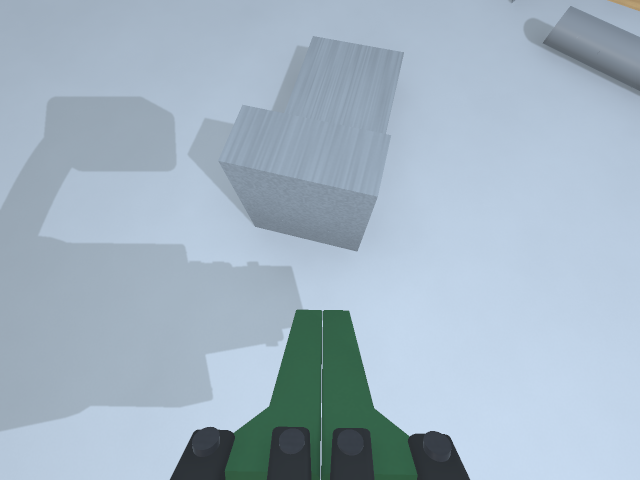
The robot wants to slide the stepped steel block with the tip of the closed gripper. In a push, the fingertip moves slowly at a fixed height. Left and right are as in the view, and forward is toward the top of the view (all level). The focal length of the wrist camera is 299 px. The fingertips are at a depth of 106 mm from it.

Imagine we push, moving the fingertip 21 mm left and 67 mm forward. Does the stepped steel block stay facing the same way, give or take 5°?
No

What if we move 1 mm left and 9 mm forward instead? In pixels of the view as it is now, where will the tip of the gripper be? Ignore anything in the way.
[318, 312]

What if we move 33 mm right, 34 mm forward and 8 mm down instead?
[401, 254]

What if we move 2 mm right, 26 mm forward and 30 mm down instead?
[326, 283]
